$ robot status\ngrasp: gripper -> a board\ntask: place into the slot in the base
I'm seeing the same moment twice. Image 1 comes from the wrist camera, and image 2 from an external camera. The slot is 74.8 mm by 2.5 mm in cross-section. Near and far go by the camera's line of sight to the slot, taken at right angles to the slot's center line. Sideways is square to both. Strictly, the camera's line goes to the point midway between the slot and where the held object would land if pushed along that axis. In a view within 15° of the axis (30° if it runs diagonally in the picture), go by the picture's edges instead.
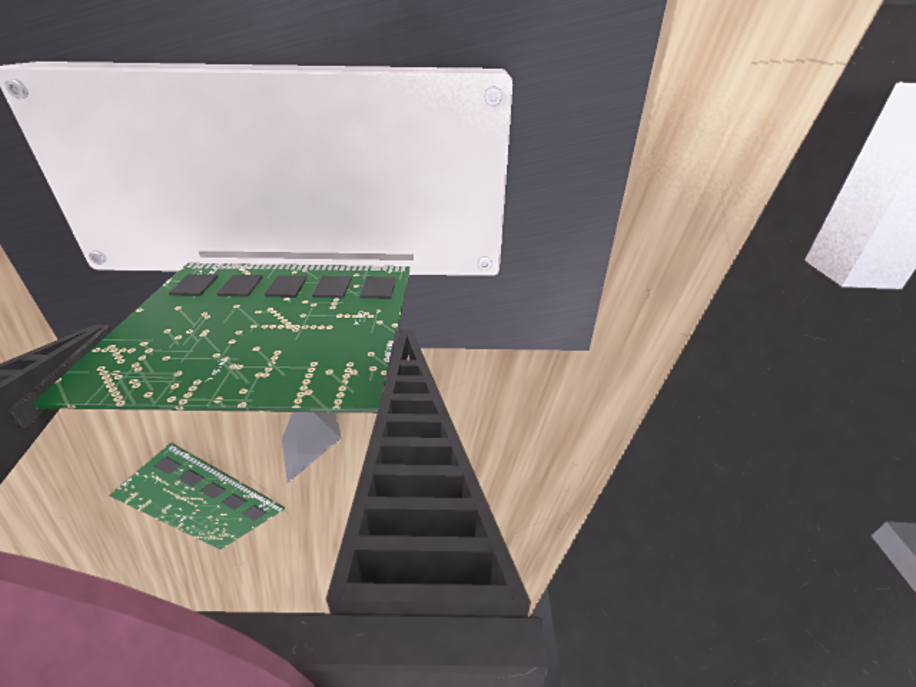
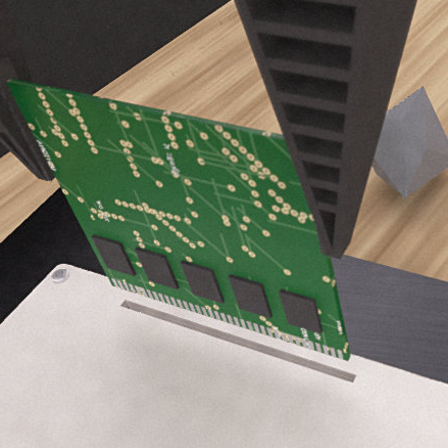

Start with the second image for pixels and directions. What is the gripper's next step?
It's lined up and straight, so push it straight in.
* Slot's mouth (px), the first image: (306, 255)
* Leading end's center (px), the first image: (299, 266)
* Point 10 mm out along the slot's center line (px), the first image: (298, 268)
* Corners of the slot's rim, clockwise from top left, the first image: (200, 250), (411, 254), (411, 260), (202, 257)
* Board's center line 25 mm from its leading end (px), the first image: (274, 304)
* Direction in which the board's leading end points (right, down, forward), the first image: [0.01, -0.58, 0.81]
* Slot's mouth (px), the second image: (231, 338)
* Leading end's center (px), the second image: (224, 319)
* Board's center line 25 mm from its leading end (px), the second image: (199, 254)
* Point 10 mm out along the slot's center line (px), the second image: (222, 315)
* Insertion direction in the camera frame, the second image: [0.09, 0.73, 0.68]
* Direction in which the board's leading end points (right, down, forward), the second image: [0.09, 0.73, 0.68]
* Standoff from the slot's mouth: 8.3 mm
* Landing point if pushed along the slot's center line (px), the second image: (231, 338)
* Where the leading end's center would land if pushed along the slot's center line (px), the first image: (306, 255)
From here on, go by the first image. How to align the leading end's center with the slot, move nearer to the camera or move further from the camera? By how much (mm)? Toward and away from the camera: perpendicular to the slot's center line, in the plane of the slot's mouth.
0.0 mm
